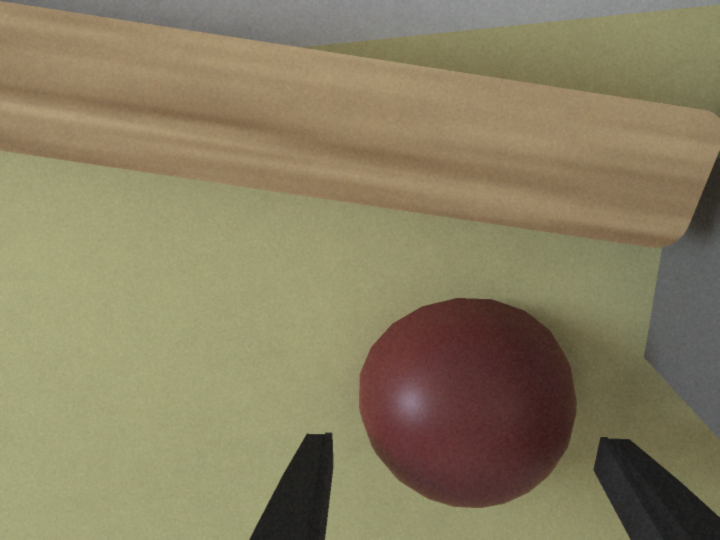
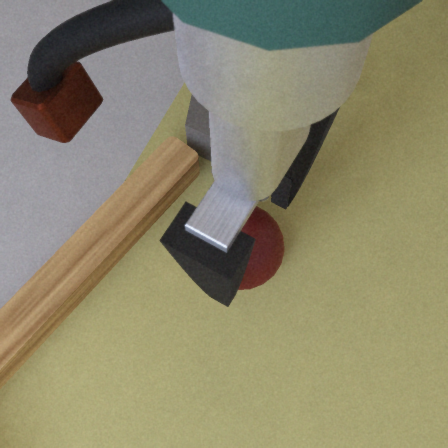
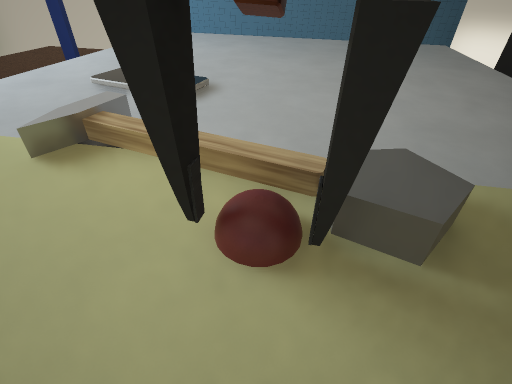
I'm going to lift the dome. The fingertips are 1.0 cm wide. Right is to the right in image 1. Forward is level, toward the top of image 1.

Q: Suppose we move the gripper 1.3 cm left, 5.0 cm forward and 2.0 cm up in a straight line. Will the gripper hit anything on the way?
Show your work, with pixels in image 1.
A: Path of the gripper's tip: (463, 450) to (422, 289)
Height above the table: 1.1 cm to 3.1 cm
Nothing is in the way.
Answer: No
